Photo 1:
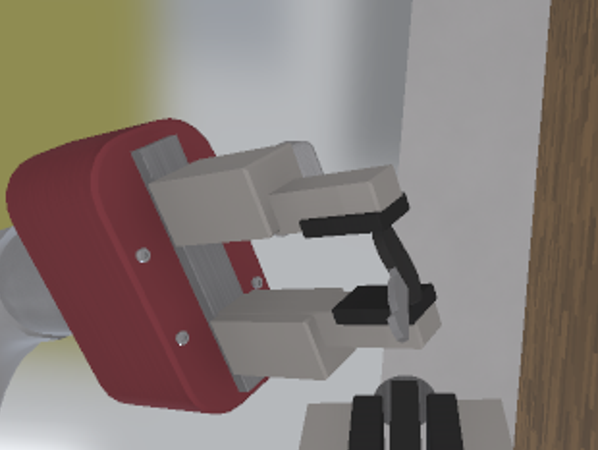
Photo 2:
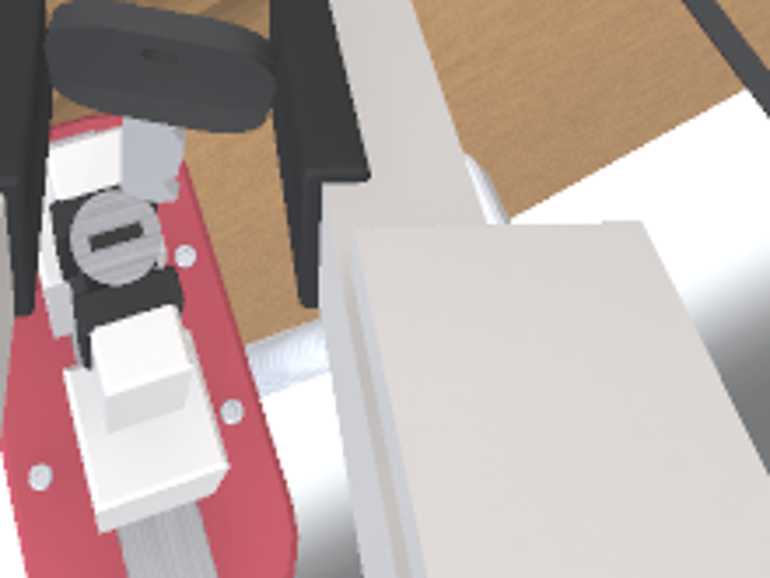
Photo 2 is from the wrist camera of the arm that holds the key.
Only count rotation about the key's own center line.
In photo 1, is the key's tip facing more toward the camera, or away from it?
toward

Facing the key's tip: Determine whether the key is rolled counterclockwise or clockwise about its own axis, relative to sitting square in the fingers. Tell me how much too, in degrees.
12° counterclockwise

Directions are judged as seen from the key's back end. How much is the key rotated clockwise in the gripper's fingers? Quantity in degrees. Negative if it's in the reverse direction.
12

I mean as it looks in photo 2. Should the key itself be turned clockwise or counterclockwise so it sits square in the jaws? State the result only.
counterclockwise
